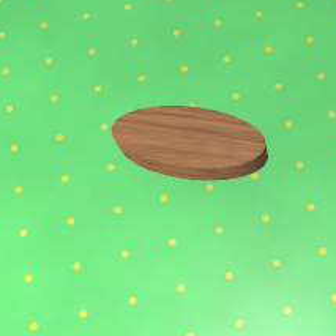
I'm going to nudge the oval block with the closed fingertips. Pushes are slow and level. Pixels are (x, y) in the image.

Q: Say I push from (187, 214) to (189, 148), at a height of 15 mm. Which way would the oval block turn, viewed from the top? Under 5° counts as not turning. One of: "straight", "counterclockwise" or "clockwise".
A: straight
